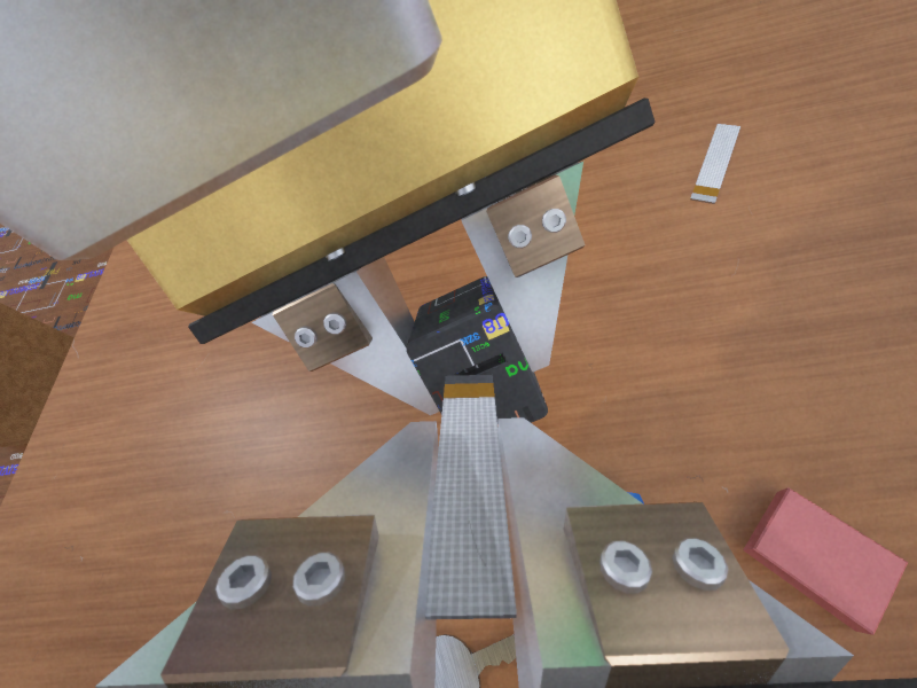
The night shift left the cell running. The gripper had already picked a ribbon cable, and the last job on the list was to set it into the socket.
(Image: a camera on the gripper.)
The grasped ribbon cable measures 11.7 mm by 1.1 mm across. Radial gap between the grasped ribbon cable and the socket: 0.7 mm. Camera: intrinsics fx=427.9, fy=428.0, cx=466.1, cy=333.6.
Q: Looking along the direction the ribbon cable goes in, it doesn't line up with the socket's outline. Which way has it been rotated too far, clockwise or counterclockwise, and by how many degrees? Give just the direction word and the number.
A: clockwise 23
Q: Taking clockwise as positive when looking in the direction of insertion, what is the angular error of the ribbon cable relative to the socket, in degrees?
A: 23°
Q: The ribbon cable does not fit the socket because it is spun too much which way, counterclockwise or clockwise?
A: clockwise
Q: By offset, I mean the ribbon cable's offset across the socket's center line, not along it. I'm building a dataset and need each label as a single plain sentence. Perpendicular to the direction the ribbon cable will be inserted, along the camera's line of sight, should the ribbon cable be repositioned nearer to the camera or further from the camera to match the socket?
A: It should be repositioned nearer to the camera.
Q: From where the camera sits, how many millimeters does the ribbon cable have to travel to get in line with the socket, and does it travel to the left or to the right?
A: 3.1 mm, to the right
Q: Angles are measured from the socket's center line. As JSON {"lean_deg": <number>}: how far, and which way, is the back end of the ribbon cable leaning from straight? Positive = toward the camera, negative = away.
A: {"lean_deg": -4}
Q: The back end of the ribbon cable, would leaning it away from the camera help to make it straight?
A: No
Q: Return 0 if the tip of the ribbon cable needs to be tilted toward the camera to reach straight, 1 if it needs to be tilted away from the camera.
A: 1
